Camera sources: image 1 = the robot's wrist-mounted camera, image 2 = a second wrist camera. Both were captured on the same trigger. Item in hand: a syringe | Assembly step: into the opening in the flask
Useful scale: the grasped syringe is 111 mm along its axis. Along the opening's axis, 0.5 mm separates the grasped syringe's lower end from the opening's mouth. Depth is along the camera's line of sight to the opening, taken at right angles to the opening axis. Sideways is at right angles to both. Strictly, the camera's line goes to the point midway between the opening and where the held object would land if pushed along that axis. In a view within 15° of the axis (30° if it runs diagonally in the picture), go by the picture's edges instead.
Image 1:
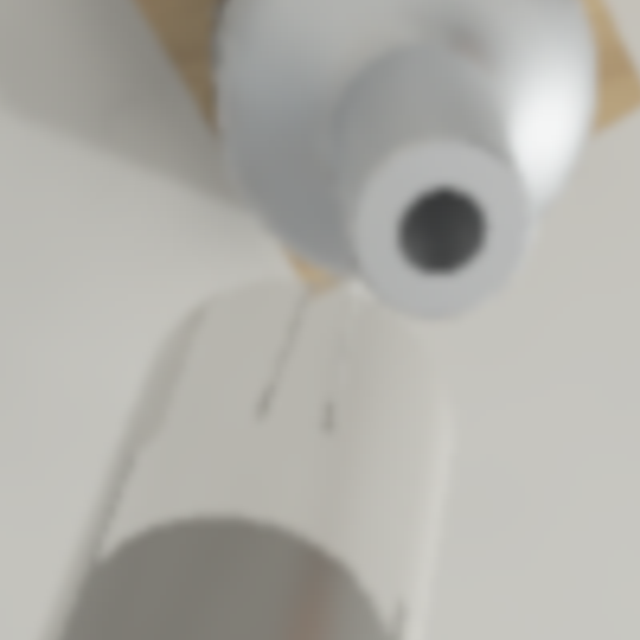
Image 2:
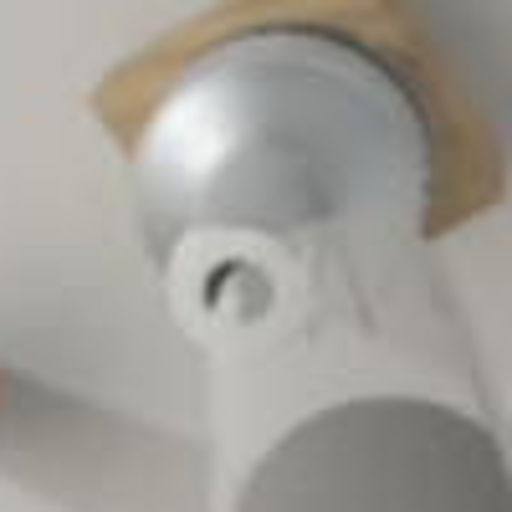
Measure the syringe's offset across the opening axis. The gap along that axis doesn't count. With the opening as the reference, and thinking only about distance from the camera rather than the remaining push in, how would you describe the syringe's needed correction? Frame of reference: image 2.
Further from the camera
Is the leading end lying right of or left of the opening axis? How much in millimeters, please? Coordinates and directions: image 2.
6 mm right
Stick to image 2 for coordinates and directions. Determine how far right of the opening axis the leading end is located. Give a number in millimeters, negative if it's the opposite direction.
+6
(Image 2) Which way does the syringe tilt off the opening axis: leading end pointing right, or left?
left
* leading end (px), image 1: [328, 300]
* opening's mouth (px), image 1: [441, 231]
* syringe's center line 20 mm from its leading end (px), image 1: [295, 419]
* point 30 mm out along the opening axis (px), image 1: [492, 417]
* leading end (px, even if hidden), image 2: [323, 244]
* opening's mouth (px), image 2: [237, 292]
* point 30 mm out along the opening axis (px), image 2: [177, 439]
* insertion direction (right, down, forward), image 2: [0.01, -0.31, 0.95]
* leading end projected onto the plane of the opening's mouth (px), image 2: [324, 243]
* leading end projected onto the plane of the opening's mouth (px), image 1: [328, 297]
